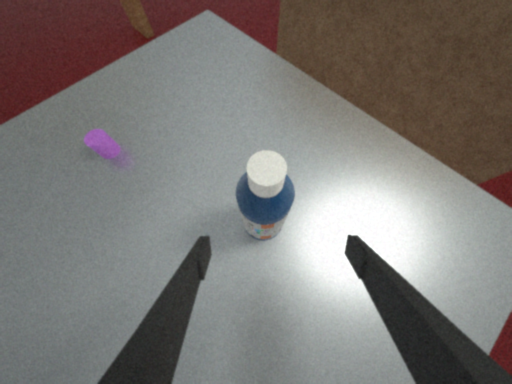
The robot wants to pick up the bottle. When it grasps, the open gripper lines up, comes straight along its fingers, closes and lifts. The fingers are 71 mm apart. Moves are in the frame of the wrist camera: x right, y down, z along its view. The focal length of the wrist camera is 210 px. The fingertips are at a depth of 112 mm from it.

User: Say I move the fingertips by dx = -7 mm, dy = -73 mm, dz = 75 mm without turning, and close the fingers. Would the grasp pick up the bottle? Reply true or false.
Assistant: true

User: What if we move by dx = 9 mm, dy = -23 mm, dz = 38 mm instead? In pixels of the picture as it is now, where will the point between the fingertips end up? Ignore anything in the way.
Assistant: [285, 198]

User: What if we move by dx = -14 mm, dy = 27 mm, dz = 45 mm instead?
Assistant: [252, 264]

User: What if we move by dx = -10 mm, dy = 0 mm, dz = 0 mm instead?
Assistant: [259, 244]

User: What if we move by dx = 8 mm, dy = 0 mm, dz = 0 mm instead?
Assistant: [293, 244]
